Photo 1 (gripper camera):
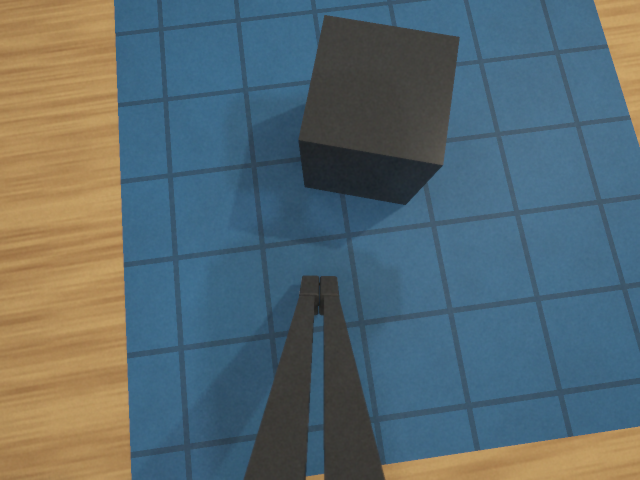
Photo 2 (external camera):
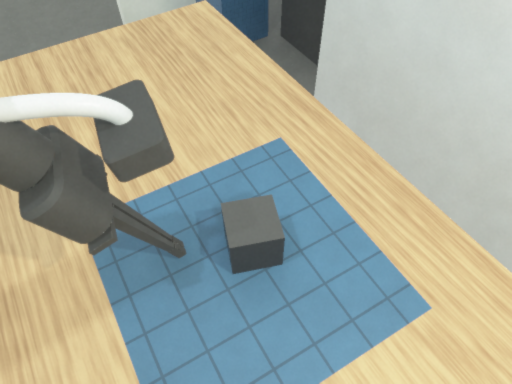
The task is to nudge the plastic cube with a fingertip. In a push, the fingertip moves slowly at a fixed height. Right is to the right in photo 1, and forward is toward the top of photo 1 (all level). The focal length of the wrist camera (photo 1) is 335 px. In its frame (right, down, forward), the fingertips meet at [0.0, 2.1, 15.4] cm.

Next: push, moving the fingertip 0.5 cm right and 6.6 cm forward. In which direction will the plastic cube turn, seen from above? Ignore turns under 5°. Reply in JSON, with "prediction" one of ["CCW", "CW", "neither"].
{"prediction": "CW"}
